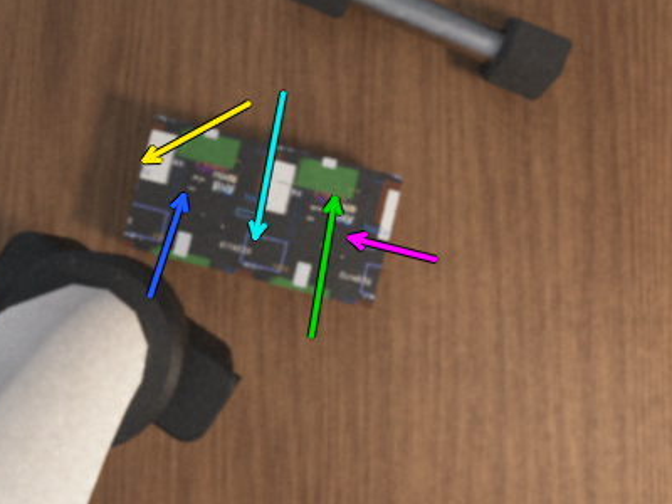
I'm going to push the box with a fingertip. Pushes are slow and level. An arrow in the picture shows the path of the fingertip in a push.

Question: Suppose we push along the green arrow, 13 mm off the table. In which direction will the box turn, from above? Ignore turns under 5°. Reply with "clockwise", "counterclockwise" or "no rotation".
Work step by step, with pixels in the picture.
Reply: The push goes from (311, 336) to (335, 198).
In the picture, it goes mostly up.
The center of mass is at (260, 213).
The push's line passes right of the center of mass.
Pushing up, right of the center of mass, turns it counterclockwise.
Answer: counterclockwise
